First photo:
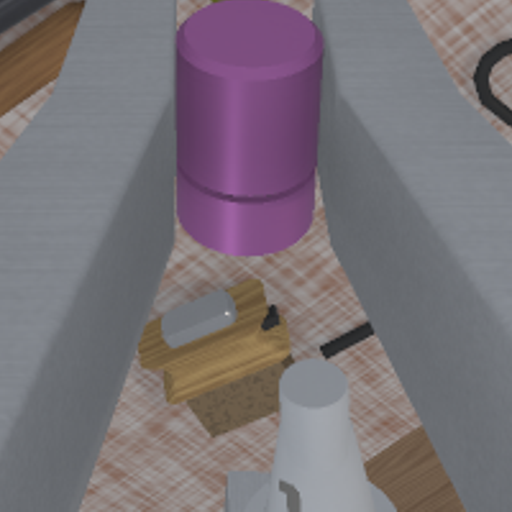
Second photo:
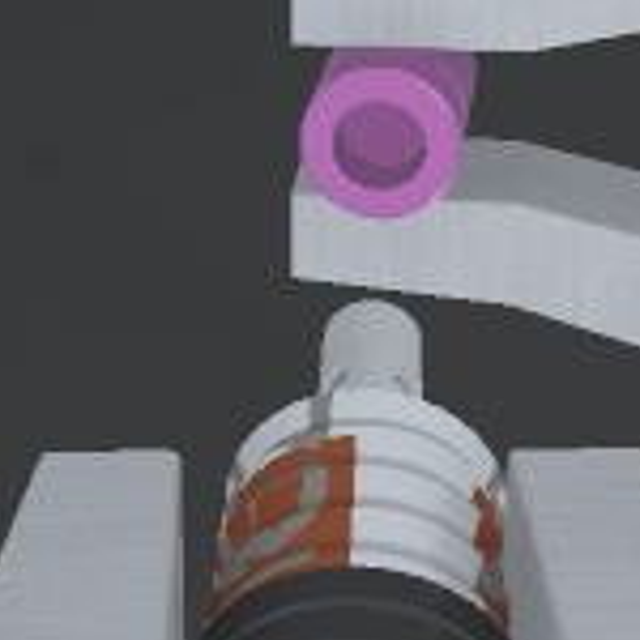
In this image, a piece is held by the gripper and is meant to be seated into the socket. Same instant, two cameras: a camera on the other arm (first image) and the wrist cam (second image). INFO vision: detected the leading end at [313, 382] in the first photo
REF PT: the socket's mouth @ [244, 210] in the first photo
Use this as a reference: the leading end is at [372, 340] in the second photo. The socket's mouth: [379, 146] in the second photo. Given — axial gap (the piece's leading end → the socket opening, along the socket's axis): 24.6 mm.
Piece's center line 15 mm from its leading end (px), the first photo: [318, 477]
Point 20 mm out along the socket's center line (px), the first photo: [241, 339]
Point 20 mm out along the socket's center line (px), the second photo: [353, 226]
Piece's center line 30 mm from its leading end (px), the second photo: [363, 551]
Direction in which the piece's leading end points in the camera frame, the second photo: [0.09, -0.50, 0.86]
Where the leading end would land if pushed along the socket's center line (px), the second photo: [400, 230]
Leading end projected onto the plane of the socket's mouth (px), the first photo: [323, 224]
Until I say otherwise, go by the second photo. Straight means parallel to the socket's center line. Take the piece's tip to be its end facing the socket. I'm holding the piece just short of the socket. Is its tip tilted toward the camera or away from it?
Toward the camera.
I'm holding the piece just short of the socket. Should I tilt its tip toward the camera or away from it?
Away from the camera.
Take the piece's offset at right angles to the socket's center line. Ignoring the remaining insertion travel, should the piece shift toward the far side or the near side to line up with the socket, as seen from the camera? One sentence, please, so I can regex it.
It should shift toward the near side.
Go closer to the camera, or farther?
Closer.
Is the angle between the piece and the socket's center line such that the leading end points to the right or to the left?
Left
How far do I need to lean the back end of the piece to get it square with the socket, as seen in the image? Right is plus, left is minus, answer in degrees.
-6°
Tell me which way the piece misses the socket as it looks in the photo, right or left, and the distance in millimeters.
Right, 4 millimeters
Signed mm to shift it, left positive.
4 mm
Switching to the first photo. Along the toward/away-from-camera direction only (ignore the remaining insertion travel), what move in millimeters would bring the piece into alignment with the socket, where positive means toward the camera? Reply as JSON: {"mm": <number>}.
{"mm": -1}
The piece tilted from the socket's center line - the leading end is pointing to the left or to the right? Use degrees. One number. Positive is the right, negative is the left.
-5
